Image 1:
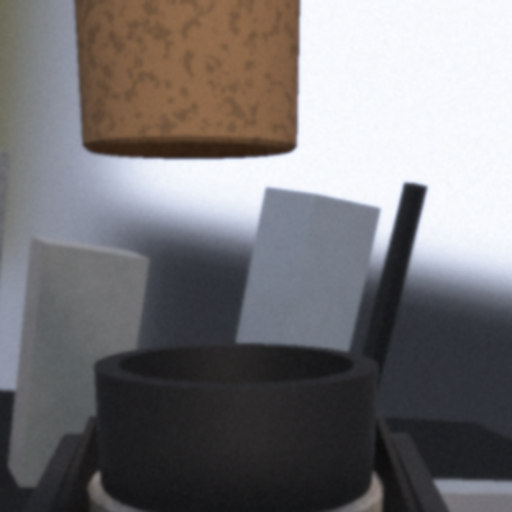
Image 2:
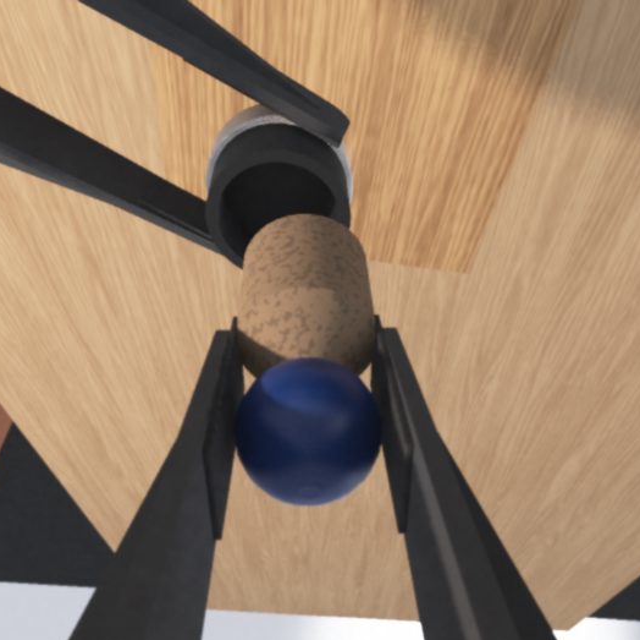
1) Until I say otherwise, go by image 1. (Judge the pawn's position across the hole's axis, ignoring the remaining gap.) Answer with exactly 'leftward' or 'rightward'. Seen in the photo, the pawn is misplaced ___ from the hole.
leftward
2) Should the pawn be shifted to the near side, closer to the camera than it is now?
Yes
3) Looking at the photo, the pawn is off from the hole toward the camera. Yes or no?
No
